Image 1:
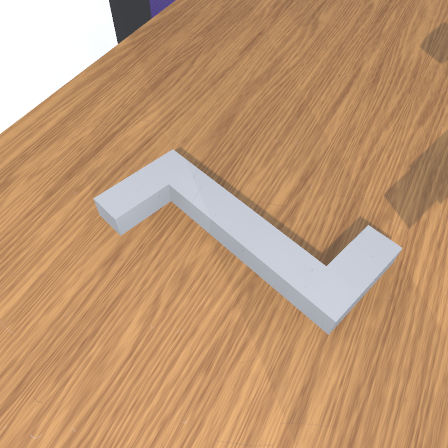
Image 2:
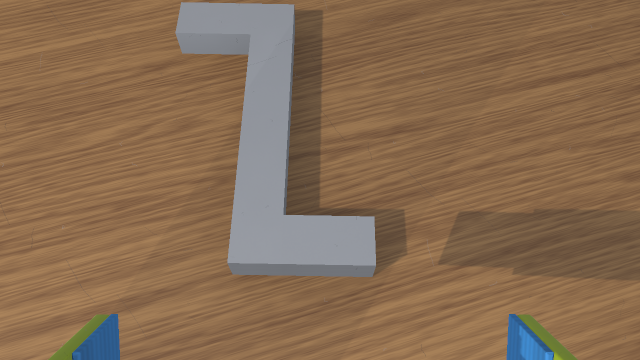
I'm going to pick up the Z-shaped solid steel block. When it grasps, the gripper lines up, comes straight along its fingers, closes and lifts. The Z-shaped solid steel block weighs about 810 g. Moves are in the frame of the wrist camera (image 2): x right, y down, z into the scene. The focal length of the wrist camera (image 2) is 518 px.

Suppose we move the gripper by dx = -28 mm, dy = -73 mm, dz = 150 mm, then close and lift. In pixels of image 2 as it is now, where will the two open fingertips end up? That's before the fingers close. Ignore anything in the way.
(177, 121) and (351, 122)

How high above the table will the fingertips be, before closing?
13 mm

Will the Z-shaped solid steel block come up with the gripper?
Yes

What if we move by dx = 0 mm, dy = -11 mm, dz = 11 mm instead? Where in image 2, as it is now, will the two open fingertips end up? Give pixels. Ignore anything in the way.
(137, 299) and (490, 299)

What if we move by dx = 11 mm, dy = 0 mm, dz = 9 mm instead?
(176, 346) and (535, 345)
